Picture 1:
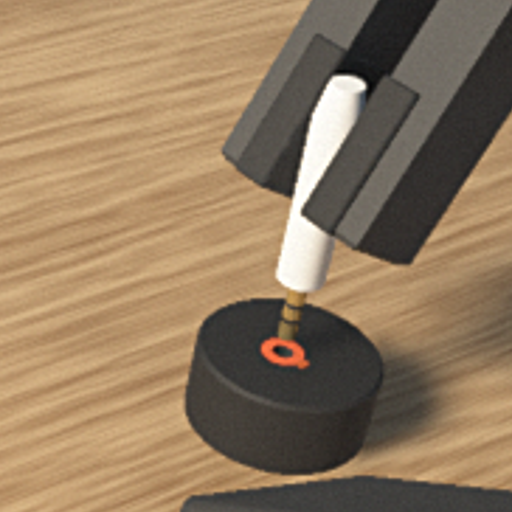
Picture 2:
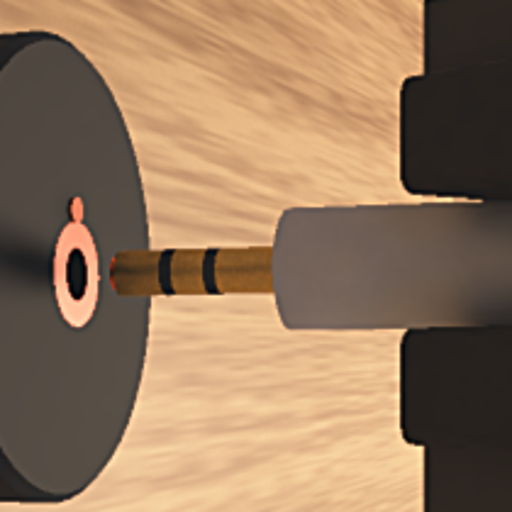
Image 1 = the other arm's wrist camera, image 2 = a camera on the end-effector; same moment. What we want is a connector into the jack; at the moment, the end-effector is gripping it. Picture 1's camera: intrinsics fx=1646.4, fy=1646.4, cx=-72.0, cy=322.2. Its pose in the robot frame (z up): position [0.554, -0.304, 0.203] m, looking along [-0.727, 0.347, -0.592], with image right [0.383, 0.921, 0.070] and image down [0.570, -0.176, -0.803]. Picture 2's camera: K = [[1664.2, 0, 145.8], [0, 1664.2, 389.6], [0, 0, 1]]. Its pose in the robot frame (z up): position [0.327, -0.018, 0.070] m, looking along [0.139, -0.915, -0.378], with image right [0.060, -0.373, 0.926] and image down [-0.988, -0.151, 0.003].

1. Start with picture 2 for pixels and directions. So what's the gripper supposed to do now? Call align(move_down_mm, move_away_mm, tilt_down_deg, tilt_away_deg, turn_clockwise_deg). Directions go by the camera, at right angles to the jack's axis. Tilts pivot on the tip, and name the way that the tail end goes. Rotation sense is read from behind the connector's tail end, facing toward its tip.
align(0.0, 0.1, 0, 0, 0)
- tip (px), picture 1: (286, 337)
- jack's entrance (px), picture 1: (282, 351)
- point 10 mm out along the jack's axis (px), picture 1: (293, 309)
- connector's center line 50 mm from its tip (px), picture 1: (342, 106)
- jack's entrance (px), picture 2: (76, 274)
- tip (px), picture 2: (115, 273)
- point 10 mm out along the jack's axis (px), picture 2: (197, 271)
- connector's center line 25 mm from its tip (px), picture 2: (439, 265)
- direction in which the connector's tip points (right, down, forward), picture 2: [-0.93, 0.00, 0.37]
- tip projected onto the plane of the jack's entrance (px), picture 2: (76, 274)
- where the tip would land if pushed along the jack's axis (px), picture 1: (283, 351)
